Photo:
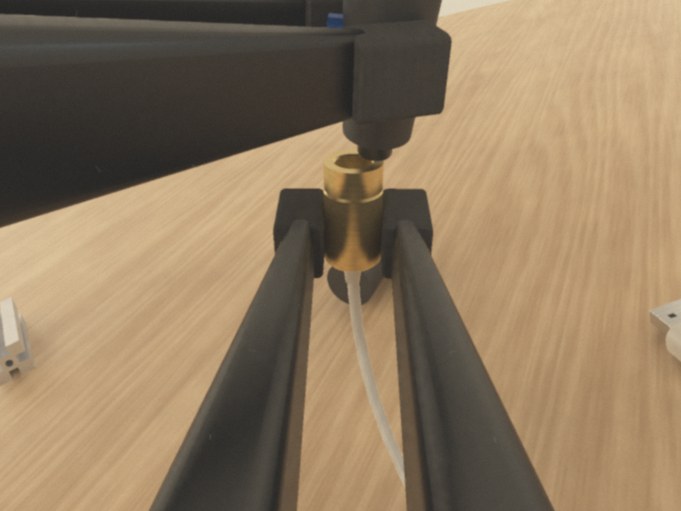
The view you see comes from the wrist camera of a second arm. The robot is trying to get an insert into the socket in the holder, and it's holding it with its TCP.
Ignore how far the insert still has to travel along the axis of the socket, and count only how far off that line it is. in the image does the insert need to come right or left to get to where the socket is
left
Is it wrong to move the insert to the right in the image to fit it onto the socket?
Yes
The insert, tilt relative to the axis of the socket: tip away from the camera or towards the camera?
away
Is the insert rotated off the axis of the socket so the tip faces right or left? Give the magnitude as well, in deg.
left, 4 degrees
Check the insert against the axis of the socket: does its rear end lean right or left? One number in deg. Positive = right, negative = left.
+4
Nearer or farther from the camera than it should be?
farther
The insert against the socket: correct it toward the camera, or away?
toward the camera
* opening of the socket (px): (353, 161)
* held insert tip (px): (374, 152)
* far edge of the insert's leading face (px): (374, 142)
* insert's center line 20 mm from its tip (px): (384, 63)
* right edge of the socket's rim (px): (372, 161)
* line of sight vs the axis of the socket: 68 degrees
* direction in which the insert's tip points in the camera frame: [-0.07, 0.77, 0.63]
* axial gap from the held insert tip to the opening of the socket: 0.15 cm
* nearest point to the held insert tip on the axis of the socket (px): (353, 154)
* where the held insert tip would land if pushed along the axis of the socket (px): (374, 158)
